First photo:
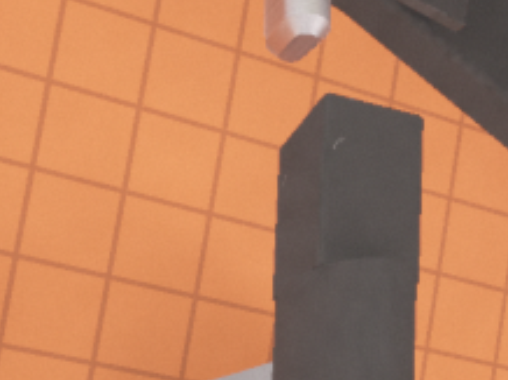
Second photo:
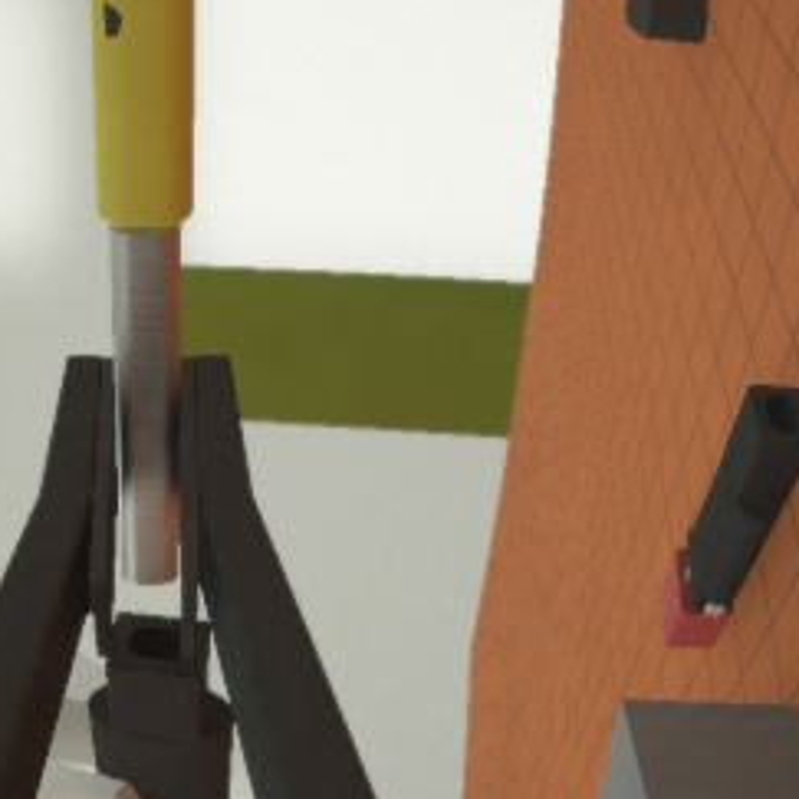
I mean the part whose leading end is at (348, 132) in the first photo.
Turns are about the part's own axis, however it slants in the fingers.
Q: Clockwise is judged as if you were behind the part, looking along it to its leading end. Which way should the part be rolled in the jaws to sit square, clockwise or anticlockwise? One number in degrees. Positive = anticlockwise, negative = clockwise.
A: +26

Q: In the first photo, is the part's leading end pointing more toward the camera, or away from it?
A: away

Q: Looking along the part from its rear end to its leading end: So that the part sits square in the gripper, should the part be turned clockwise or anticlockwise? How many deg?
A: 26 deg anticlockwise

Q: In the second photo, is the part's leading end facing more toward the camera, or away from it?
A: toward
